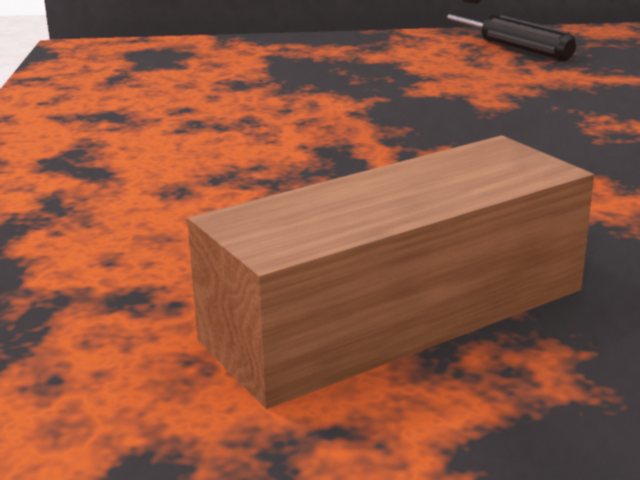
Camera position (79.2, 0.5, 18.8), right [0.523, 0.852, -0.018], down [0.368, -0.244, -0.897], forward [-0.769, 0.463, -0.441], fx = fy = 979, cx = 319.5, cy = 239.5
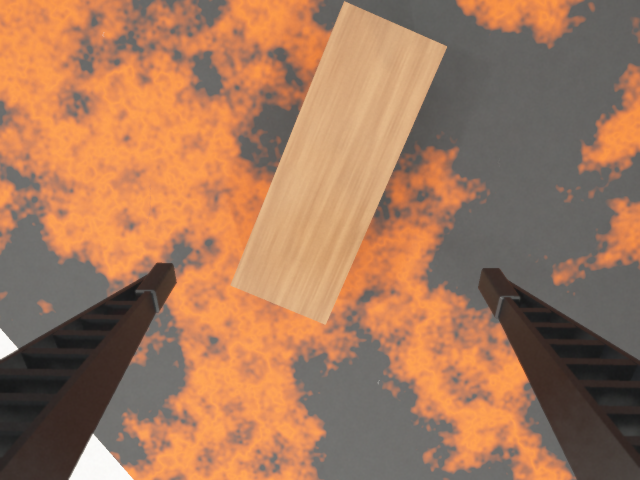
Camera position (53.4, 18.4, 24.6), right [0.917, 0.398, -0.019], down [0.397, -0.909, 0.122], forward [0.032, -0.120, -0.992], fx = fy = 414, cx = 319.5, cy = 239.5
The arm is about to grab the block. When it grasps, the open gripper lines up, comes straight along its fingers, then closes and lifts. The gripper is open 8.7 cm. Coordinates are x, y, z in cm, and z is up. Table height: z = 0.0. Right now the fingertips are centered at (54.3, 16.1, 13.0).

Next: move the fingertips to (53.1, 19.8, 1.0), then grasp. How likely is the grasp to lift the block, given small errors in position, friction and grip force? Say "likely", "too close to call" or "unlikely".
likely

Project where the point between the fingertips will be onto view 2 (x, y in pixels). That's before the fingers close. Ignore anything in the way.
(333, 164)

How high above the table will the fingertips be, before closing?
1.0 cm
